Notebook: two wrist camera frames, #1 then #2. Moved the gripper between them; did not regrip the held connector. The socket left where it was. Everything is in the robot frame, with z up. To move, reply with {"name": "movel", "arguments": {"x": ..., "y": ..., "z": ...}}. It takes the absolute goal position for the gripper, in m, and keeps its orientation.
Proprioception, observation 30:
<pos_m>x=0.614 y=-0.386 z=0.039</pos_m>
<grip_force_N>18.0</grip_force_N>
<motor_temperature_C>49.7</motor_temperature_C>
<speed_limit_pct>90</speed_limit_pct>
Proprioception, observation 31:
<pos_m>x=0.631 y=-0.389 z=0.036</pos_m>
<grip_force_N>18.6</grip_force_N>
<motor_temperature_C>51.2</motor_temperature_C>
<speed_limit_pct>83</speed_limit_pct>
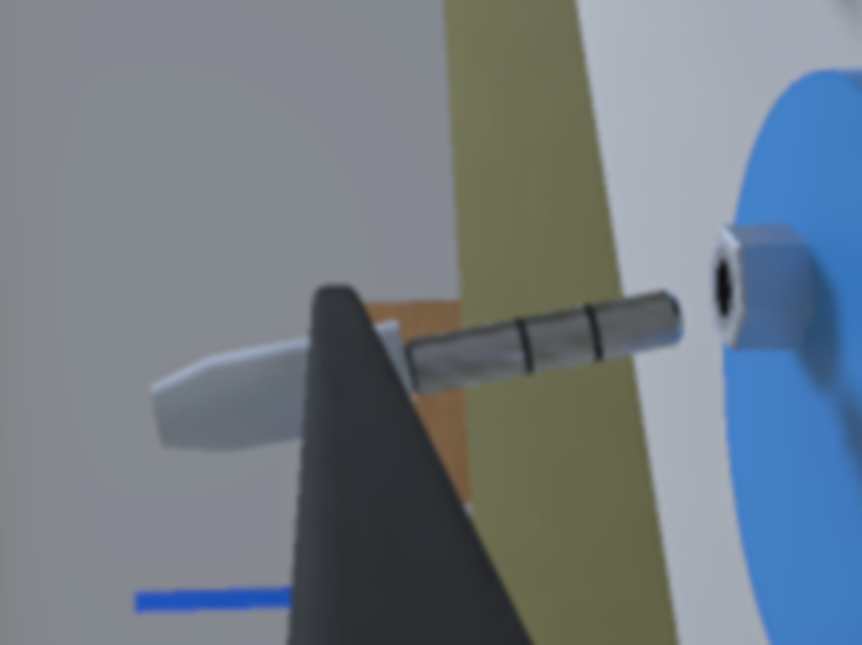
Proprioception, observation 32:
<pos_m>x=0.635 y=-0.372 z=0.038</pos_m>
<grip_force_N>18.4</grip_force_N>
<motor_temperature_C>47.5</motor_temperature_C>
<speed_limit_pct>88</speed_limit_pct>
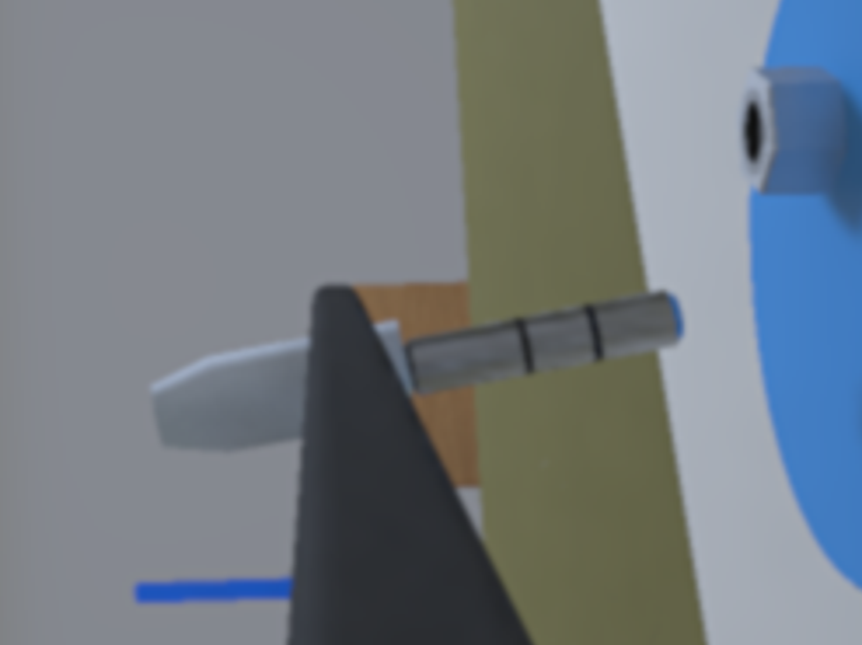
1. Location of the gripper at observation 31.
x=0.631 y=-0.389 z=0.036
